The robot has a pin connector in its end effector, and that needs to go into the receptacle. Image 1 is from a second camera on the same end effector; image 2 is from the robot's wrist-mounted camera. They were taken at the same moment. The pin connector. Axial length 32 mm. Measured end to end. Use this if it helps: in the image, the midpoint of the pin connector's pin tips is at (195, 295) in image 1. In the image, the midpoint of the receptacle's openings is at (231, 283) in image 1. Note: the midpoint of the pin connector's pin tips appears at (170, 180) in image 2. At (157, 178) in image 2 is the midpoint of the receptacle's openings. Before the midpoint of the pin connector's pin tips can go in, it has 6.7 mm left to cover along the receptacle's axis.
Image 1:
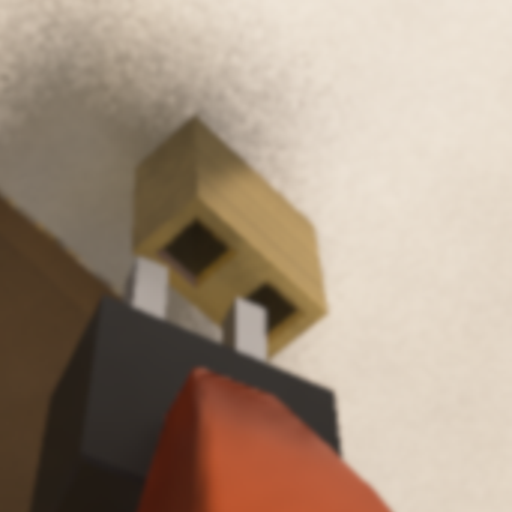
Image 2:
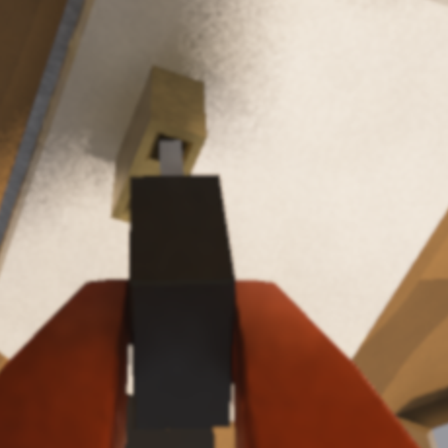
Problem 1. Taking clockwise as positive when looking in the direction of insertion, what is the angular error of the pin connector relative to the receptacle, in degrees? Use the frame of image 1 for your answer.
-20°
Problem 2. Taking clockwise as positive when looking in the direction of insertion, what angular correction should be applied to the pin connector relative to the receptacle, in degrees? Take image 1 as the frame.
20°
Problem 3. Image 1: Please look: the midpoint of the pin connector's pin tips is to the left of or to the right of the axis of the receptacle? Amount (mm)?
left, 2.8 mm
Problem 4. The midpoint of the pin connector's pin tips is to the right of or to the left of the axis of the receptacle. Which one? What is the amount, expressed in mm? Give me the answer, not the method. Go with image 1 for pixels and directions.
left, 2.8 mm
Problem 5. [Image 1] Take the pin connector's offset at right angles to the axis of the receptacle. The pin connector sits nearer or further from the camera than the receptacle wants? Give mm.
Nearer, 3.3 mm.
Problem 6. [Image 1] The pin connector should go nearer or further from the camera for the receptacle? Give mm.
Further, 3.3 mm.
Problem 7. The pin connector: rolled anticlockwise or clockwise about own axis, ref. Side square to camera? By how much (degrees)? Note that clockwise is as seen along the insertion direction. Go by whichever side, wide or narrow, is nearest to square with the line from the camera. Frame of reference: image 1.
clockwise, 24 deg
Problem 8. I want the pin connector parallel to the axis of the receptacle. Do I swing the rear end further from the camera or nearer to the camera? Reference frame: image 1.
further
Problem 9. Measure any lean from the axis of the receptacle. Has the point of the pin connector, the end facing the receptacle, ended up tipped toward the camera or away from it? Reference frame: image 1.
Away from it
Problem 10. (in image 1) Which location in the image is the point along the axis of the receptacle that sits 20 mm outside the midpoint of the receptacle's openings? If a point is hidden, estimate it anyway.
(241, 437)
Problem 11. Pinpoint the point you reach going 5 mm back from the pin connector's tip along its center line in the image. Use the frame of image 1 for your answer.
(193, 329)
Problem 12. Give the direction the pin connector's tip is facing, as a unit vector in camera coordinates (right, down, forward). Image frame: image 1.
[0.06, -0.52, 0.86]
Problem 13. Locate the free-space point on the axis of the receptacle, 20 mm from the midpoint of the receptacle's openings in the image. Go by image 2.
(155, 280)
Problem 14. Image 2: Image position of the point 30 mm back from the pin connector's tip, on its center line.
(181, 347)
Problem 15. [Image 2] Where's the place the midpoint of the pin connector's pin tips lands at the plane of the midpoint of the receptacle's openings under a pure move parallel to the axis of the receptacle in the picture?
(170, 150)
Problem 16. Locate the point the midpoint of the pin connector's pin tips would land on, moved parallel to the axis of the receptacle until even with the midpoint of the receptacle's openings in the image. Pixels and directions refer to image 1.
(193, 249)
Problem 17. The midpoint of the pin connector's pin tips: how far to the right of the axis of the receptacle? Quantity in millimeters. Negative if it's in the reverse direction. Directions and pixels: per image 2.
1.5
